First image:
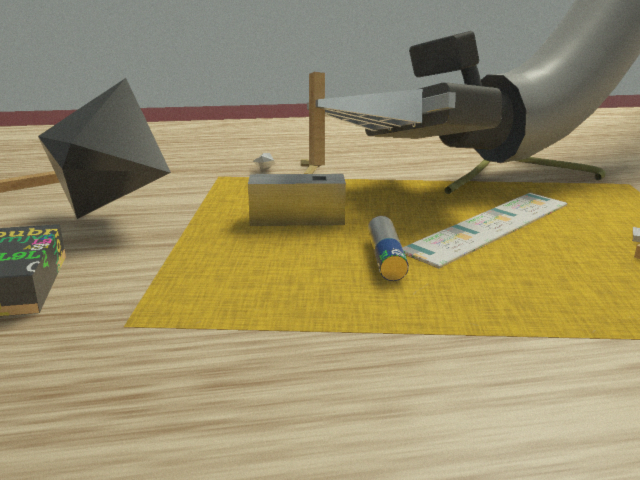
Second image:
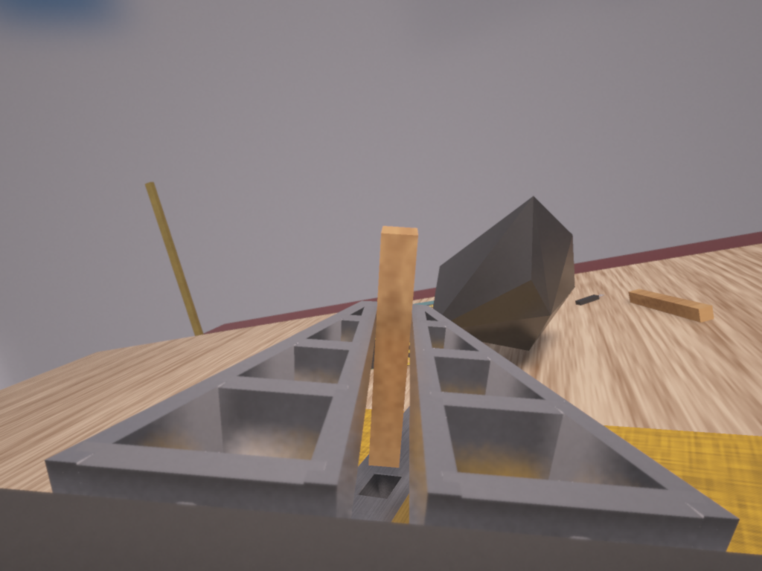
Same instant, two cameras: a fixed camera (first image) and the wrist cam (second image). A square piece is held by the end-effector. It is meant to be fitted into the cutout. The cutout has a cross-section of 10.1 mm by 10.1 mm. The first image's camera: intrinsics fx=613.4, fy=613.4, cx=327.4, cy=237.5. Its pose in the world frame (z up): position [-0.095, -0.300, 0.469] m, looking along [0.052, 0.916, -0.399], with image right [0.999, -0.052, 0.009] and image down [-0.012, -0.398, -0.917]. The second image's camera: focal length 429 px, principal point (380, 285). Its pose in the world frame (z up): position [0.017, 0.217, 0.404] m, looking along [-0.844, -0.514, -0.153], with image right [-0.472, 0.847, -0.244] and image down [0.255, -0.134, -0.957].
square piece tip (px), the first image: (317, 165)
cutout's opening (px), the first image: (319, 178)
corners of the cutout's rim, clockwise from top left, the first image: (312, 176), (325, 176), (326, 180), (312, 180)
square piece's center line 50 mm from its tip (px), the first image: (316, 98)
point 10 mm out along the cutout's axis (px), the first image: (319, 165)
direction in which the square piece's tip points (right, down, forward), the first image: [0.00, 1.00, 0.06]
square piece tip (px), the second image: (384, 455)
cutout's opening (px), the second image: (380, 484)
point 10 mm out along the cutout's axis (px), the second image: (371, 455)
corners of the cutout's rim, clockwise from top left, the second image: (374, 473), (401, 476), (386, 498), (357, 494)
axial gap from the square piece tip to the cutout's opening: 9.0 mm
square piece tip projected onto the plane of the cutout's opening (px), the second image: (391, 482)
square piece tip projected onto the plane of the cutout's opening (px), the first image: (316, 176)
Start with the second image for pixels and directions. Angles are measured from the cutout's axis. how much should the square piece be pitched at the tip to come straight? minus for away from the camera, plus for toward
+12.9°
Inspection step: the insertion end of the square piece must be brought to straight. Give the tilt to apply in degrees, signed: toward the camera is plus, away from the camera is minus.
12.9°
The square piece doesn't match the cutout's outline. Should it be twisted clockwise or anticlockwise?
clockwise
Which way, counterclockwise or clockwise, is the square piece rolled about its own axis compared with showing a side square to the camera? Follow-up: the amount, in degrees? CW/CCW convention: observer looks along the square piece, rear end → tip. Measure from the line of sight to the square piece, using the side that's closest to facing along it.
0.0 degrees
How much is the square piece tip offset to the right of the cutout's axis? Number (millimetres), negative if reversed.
3.6
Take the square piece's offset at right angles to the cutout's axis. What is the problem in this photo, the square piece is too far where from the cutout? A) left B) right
B
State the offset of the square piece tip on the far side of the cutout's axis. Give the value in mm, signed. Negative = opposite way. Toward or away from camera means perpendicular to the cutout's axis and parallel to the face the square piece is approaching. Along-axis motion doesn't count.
-0.6
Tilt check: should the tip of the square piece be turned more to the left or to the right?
right
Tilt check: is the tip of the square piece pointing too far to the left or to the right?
left
